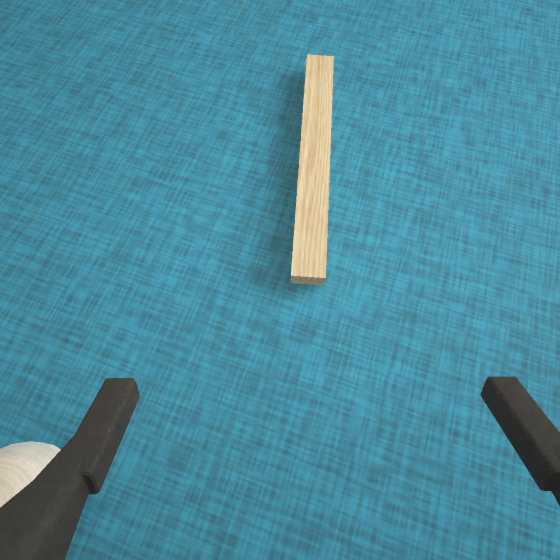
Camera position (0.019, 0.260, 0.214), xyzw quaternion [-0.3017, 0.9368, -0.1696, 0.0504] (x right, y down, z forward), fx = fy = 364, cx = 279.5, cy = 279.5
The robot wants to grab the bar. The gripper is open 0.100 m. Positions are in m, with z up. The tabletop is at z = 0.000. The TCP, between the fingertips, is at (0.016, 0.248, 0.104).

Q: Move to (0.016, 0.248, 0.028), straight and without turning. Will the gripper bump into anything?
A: No.

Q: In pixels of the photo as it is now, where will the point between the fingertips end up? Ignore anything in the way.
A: (297, 398)

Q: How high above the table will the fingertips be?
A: 0.028 m

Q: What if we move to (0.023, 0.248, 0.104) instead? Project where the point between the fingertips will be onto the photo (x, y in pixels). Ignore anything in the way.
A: (292, 372)

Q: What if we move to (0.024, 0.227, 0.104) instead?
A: (325, 313)

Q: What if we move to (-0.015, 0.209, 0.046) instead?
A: (405, 364)

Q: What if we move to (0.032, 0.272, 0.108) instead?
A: (213, 424)

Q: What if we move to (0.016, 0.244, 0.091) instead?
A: (313, 380)

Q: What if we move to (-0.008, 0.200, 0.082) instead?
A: (430, 321)

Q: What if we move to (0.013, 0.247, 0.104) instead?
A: (318, 390)

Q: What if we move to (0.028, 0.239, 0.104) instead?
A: (295, 338)
